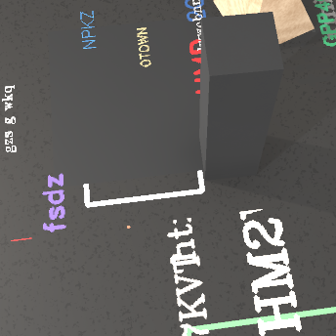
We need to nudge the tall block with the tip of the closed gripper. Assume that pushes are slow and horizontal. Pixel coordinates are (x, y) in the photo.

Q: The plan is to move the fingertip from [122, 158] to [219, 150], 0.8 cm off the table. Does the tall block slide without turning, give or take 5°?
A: Yes
